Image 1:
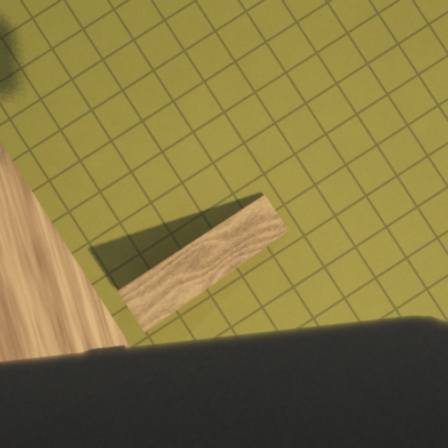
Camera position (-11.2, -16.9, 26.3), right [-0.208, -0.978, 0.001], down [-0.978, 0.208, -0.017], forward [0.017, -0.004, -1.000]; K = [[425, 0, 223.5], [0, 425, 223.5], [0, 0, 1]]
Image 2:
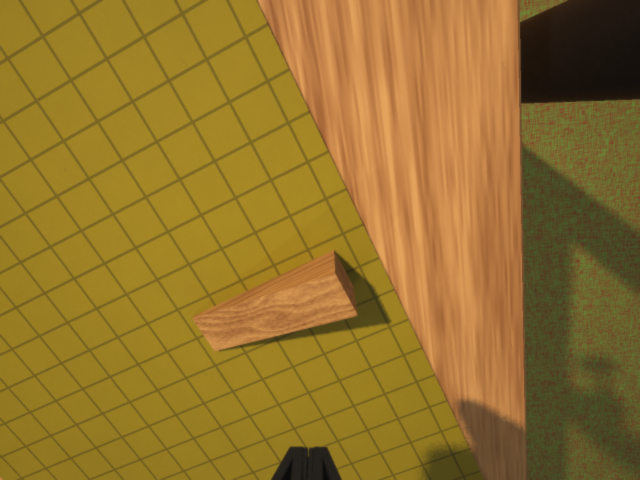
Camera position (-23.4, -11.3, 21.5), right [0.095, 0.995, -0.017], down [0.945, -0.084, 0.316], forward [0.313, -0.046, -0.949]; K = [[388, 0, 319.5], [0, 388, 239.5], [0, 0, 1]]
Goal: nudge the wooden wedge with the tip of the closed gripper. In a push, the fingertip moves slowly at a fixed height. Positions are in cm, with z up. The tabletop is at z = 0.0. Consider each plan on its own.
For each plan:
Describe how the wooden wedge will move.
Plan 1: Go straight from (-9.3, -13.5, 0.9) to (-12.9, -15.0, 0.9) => It slides, and turns clockwise by about 25° (seen from above).
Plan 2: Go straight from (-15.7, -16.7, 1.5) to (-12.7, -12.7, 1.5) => It slides, and turns clockwise by about 30° (seen from above).
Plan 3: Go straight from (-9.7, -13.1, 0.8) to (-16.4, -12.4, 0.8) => It slides, and turns counterclockwise by about 40° (seen from above).
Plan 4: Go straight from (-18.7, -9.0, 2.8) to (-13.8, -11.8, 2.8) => It slides, and turns clockwise by about 10° (seen from above).
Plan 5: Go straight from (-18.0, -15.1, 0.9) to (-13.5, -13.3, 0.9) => It slides, and turns clockwise by about 25° (seen from above).
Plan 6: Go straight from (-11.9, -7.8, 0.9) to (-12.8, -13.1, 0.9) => It slides, and turns counterclockwise by about 15° (seen from above).
